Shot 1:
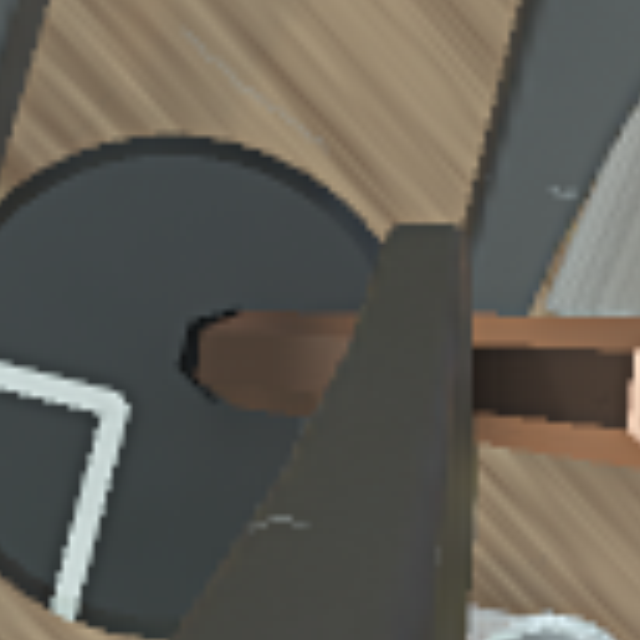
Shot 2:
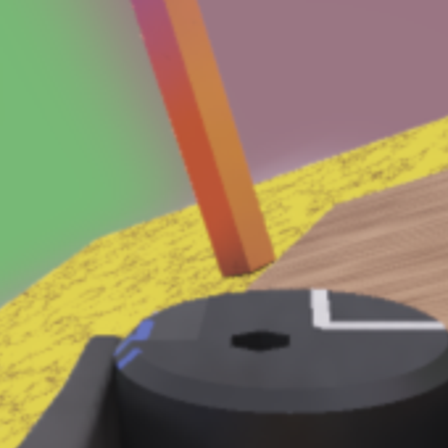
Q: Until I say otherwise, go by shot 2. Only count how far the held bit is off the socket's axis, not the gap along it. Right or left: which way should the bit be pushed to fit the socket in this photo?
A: It should be pushed to the right.
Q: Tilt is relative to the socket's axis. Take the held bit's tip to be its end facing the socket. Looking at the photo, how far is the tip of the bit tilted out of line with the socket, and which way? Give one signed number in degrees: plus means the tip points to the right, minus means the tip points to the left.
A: 16°
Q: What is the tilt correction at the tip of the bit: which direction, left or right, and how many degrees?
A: Left, 16°
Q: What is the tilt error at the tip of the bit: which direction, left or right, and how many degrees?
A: Right, 16°
